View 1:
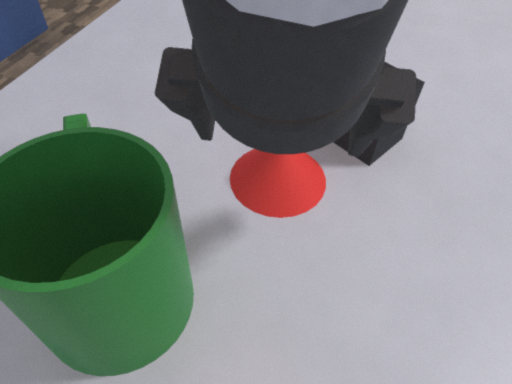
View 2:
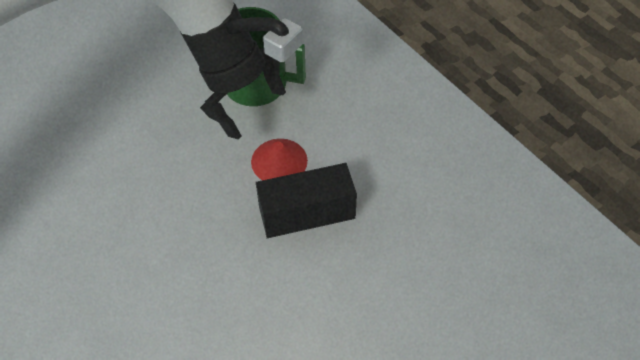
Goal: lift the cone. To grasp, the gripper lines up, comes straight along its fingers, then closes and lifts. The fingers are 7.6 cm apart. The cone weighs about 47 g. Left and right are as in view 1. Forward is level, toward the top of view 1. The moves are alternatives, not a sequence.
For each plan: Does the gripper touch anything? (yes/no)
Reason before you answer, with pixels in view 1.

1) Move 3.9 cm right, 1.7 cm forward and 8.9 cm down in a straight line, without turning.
Path of the gripper's tip: [281, 131] to [323, 205]
Height above the table: 7.2 cm to -1.7 cm
After 6.3 cm, a finger hits the cone at [256, 165].
Answer: yes

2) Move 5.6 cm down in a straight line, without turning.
Path of the gripper's tip: [281, 131] to [275, 194]
Height above the table: 7.2 cm to 1.6 cm
Nothing is in the way.
Answer: no

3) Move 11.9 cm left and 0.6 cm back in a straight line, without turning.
Path of the gripper's tip: [281, 131] to [65, 134]
Height above the table: 7.2 cm to 7.2 cm
After 5.5 cm, a finger hits the mug at [87, 128].
Answer: yes

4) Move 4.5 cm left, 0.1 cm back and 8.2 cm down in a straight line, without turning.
Path of the gripper's tip: [281, 131] to [209, 218]
Height above the table: 7.2 cm to -1.0 cm
After 4.2 cm, the body of the gripper hits the mug at [167, 164].
Answer: yes
